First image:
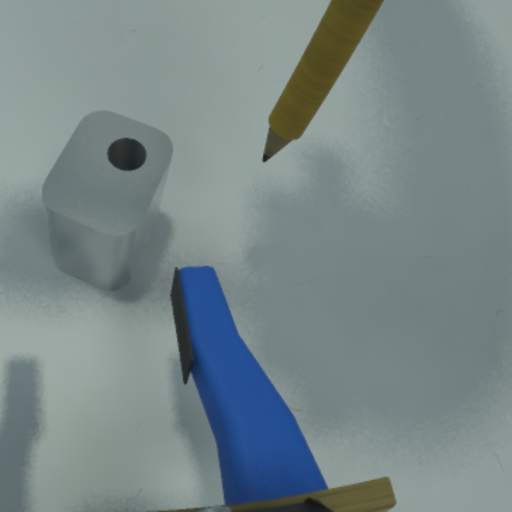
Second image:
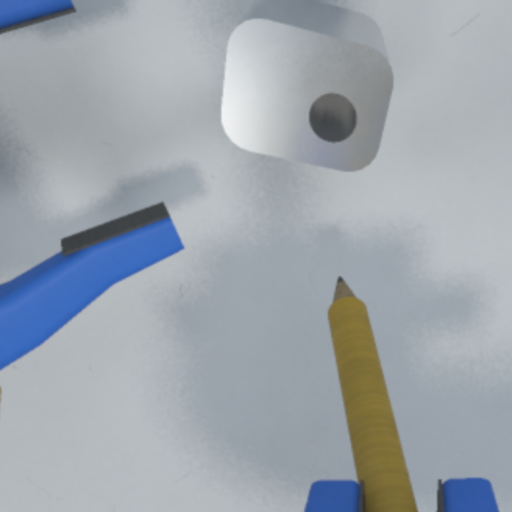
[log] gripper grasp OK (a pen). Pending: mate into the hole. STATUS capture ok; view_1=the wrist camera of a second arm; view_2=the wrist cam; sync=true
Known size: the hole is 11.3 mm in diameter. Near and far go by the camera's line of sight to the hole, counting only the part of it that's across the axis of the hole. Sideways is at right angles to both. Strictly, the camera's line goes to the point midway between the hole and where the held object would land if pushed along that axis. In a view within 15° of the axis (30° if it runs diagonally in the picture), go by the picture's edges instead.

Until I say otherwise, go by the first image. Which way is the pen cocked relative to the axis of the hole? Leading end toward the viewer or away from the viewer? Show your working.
Leading end at (263, 161)
50 mm back along its center line: (347, 17)
If it were straight, that would be at (325, 26)
The difference has a component of 19.6 px away from the viewer
At about 2.93 px/mm, that's 19.6 / 2.93 = 6.7 mm
Its tail end leans asin(6.7 / 50) = 8° that way, so its leading end points toward the viewer
Final answer: Toward
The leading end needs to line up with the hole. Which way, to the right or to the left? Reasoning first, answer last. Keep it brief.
Leading end at (263, 161), hole at (127, 154)
Gap along the axis ≈ 8.6 mm
Pushed straight in, it lands at (255, 177)
Its miss has a component of 130.5 px to the right
Scale that way ≈ 3.51 px/mm
Offset = 130.5 / 3.51 = 37.2 mm
Final answer: Left
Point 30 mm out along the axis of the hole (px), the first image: (134, 84)
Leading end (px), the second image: (339, 277)
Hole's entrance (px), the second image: (333, 118)
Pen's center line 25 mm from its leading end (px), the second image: (353, 339)
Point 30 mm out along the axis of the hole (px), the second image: (332, 161)
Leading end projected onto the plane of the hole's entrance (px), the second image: (339, 262)
